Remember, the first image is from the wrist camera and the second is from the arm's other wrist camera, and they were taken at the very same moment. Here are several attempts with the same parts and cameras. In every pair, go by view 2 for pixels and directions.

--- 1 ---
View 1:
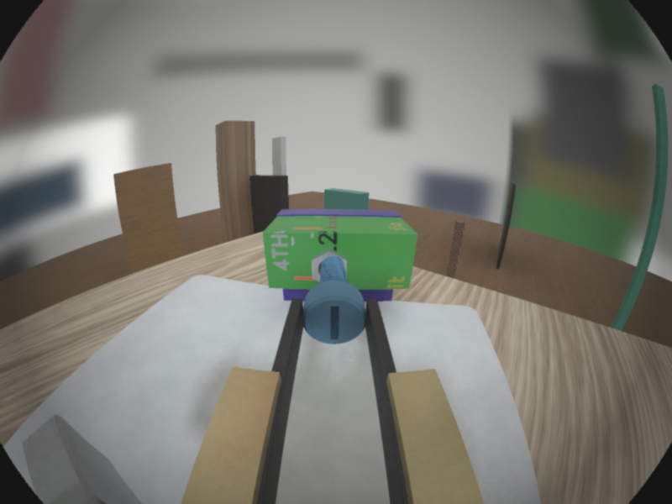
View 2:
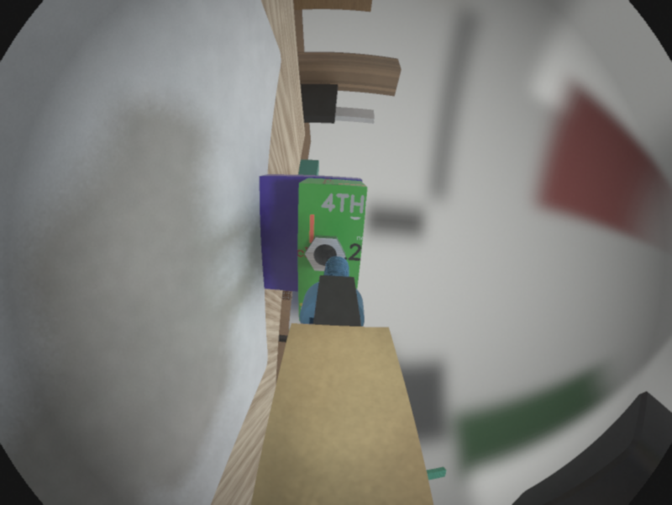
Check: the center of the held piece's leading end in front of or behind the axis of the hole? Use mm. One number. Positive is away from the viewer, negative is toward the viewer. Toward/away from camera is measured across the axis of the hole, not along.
2
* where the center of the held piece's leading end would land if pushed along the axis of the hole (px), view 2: [337, 259]

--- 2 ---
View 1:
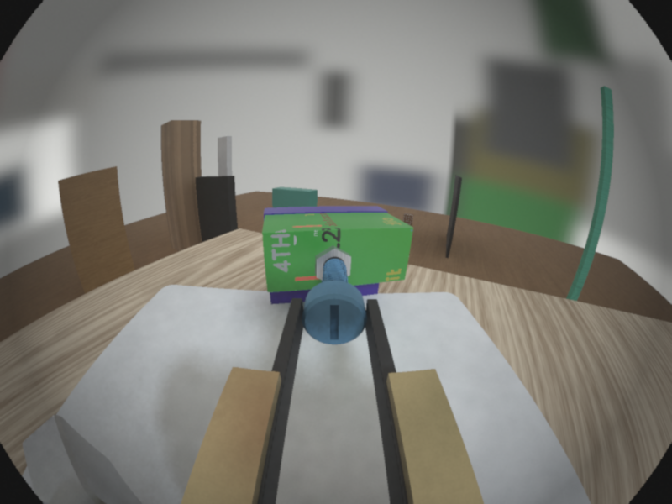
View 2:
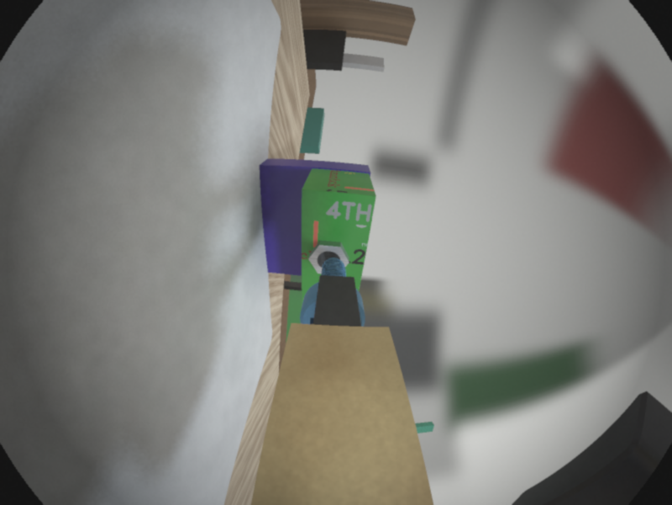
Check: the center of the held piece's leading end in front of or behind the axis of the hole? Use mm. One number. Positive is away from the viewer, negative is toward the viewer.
-2
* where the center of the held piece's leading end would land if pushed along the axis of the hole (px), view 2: [334, 259]

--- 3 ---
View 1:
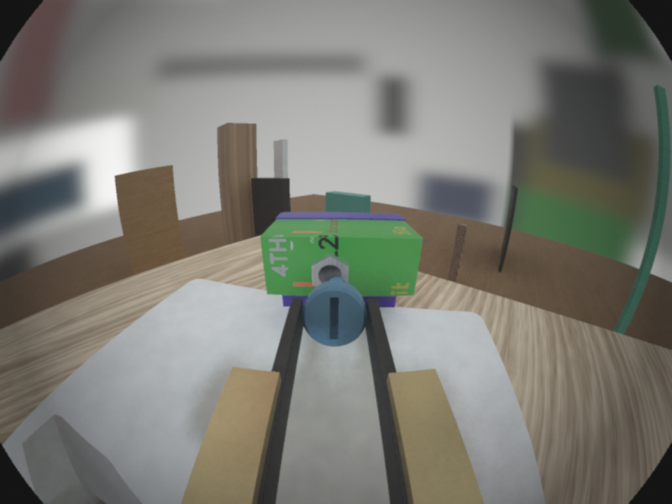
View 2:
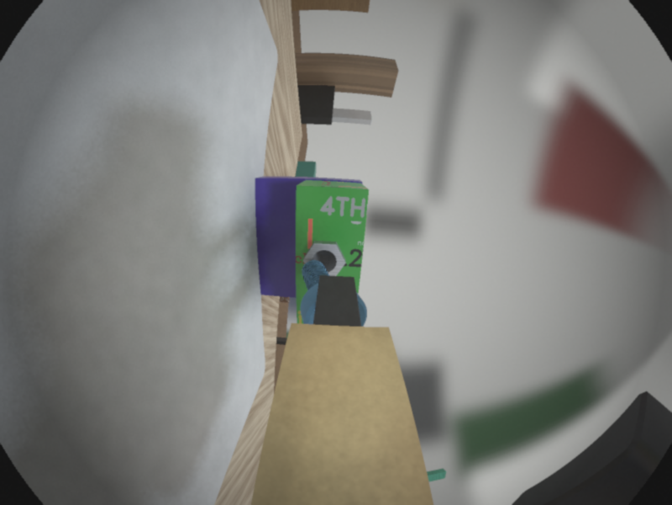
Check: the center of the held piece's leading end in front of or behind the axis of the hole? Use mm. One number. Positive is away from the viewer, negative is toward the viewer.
6
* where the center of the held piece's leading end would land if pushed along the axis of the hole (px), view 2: [313, 267]

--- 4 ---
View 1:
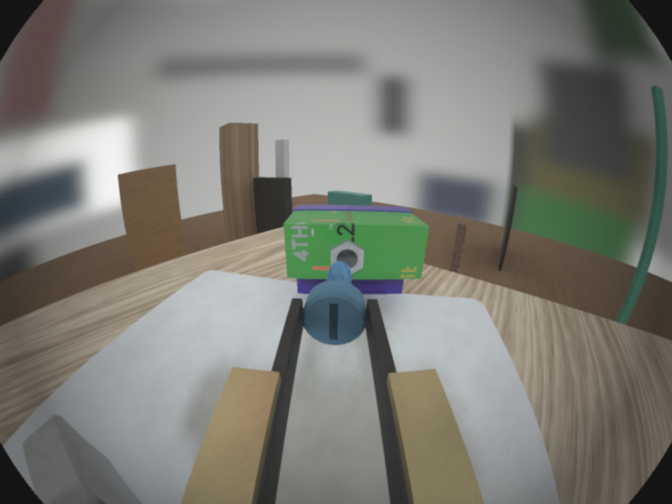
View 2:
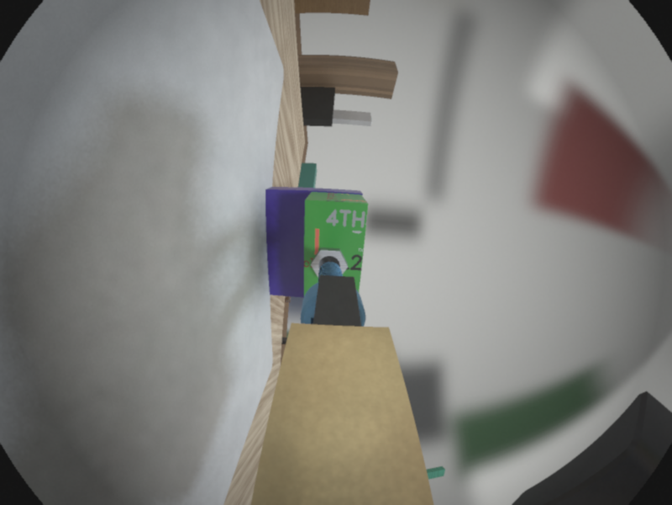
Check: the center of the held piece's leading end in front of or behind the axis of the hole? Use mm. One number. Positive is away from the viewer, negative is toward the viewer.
-6
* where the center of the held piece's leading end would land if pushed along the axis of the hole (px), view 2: [330, 258]

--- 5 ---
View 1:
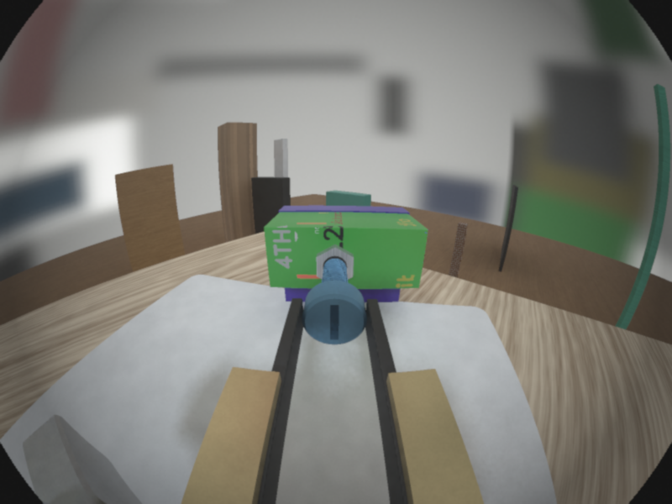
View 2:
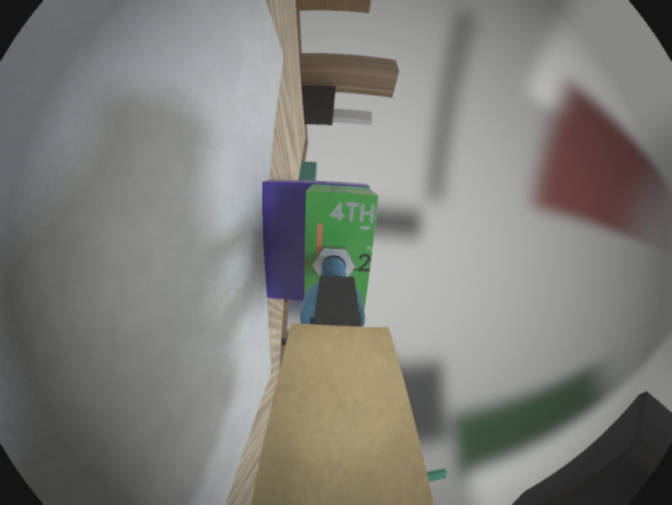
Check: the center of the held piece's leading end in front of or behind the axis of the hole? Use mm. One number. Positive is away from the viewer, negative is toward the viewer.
0
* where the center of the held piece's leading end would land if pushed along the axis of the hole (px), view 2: [333, 266]

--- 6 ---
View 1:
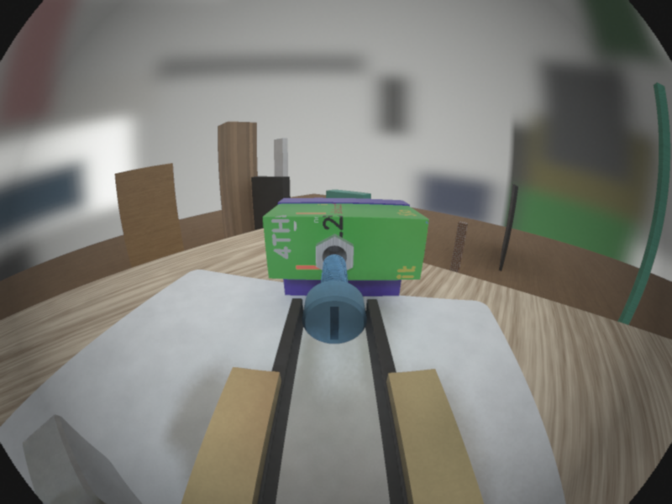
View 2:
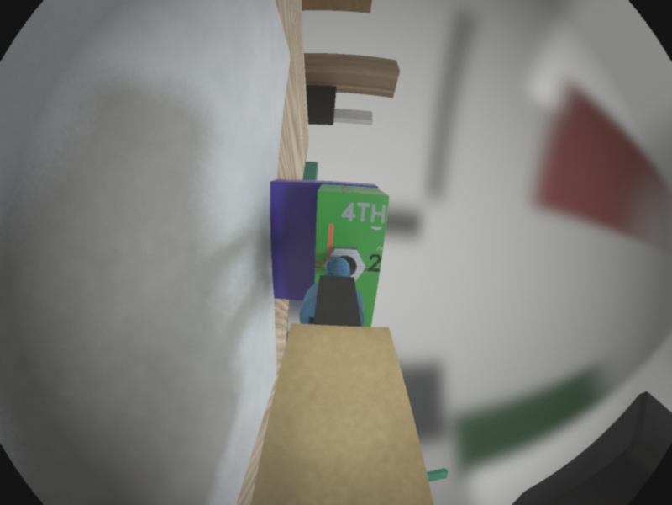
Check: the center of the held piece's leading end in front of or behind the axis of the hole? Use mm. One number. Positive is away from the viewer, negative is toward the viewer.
-1
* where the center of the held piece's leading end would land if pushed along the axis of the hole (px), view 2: [338, 266]
